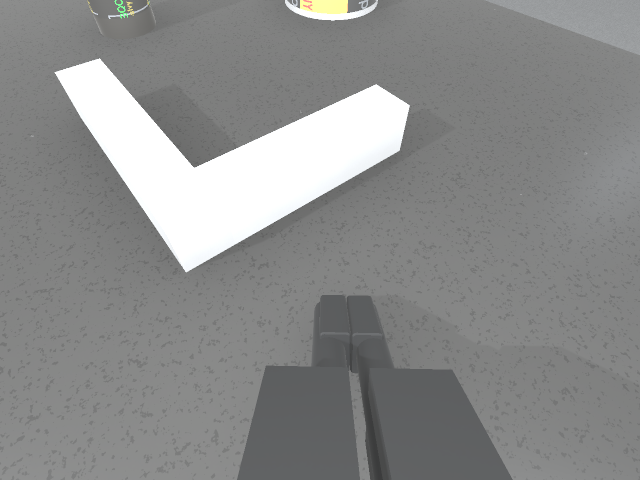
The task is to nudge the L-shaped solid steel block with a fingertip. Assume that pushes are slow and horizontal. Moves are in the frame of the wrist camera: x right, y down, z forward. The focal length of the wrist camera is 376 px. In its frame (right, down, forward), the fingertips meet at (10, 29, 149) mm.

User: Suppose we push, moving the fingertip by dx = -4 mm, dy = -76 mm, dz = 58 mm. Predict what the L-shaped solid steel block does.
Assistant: It slides, and turns counterclockwise by about 15° (seen from above).

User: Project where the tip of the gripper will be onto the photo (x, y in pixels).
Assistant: (330, 153)

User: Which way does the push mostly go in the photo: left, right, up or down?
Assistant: up

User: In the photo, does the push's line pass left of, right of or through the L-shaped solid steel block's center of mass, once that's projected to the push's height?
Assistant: Right of it
